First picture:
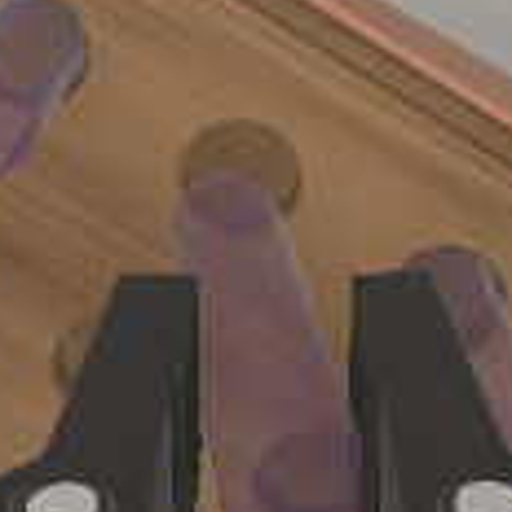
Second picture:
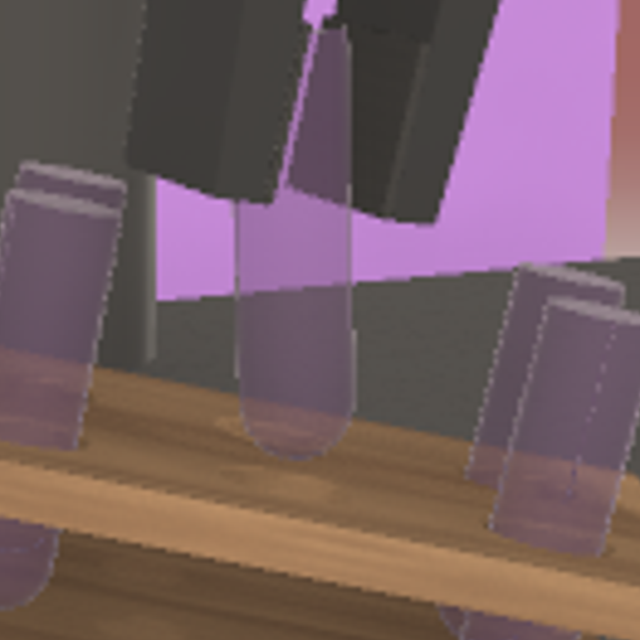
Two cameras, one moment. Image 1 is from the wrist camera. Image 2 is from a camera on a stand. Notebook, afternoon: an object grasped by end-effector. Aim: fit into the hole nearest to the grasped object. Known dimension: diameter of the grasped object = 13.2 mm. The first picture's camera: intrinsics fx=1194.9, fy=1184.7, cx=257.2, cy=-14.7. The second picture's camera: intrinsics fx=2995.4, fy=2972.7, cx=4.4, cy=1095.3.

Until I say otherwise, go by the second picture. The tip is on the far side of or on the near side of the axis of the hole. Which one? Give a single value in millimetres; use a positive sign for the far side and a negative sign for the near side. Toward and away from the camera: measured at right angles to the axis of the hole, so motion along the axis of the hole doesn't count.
3.3

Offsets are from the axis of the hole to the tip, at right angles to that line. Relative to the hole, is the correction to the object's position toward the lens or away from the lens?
Toward the lens

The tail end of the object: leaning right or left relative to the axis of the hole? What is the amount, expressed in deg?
14.3° left

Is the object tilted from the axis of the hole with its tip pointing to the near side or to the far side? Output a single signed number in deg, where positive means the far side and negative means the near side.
-1.2
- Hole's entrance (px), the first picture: [239, 180]
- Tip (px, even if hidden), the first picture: [217, 204]
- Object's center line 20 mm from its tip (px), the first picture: [244, 302]
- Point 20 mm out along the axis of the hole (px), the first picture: [235, 248]
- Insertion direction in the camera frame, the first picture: [0.01, -0.21, 0.98]
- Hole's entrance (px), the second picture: [284, 483]
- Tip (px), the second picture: [297, 458]
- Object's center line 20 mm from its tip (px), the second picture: [293, 281]
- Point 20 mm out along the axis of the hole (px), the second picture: [323, 310]
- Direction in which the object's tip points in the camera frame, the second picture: [0.06, 0.94, 0.35]
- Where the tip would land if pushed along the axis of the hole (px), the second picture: [292, 479]
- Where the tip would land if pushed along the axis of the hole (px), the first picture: [218, 196]

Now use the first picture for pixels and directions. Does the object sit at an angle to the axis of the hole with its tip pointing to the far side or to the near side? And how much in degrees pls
8.7° to the near side

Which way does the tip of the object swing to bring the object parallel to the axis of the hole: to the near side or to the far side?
Far side
